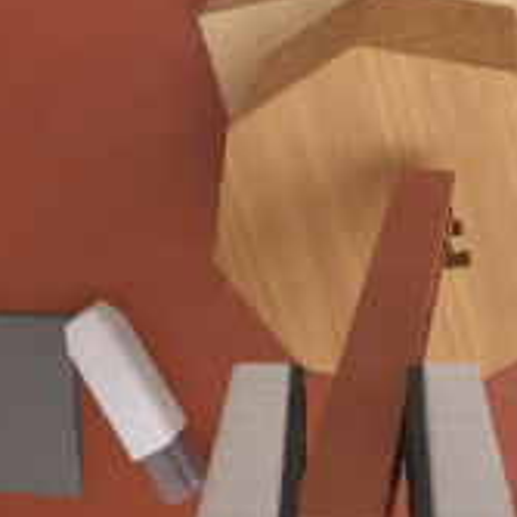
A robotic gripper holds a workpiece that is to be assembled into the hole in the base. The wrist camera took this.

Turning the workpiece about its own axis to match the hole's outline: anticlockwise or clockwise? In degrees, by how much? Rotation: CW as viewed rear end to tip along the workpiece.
14° anticlockwise
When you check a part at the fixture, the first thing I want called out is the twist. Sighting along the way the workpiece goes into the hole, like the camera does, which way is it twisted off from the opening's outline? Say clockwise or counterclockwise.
clockwise
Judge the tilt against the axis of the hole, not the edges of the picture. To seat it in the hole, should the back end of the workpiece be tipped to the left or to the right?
right
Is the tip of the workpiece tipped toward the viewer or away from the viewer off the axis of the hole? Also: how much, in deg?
1° toward
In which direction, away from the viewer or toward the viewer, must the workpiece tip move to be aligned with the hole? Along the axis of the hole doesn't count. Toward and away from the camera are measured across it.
Away
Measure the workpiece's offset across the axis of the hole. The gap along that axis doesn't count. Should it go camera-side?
No.
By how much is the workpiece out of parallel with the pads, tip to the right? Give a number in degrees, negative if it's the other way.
+11
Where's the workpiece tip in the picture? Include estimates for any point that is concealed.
(426, 193)
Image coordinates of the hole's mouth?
(440, 247)
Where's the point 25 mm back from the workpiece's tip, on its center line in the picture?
(407, 268)
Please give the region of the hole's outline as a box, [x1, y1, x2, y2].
[410, 221, 469, 272]
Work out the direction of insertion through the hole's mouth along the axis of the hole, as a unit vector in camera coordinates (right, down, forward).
[0.11, -0.33, 0.94]
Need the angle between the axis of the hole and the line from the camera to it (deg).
32
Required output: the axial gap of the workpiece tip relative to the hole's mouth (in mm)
11.3
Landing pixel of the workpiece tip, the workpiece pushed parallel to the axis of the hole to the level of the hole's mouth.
(429, 165)
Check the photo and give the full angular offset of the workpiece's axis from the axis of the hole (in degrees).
4
